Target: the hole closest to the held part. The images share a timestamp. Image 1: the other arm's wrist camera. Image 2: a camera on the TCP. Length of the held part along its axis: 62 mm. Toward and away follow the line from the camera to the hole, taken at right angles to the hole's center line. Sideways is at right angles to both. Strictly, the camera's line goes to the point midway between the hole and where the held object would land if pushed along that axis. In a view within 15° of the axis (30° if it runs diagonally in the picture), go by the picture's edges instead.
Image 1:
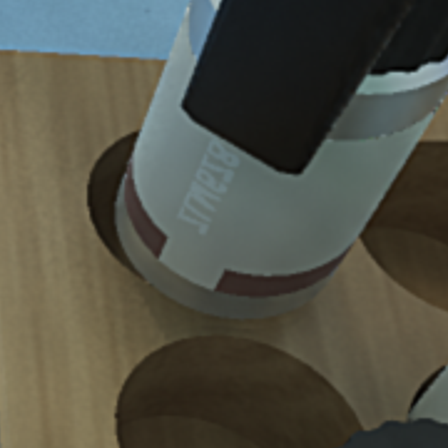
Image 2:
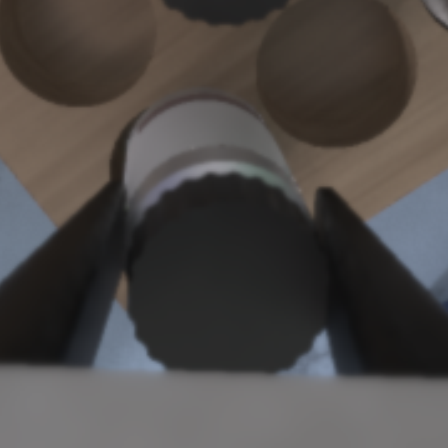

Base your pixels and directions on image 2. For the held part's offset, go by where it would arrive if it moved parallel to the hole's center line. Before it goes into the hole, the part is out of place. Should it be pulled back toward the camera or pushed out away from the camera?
Pushed out

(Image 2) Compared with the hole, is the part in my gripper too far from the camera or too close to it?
It's too close to the camera.

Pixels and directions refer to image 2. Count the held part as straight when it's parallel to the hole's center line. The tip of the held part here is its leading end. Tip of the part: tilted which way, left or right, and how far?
6° to the left

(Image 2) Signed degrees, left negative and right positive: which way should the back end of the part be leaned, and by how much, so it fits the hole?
-6°

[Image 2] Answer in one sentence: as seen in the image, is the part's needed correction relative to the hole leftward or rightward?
Its needed correction is leftward.

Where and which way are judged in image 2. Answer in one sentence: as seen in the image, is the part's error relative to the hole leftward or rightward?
Its error is rightward.

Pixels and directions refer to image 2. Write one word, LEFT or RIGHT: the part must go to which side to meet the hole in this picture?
LEFT
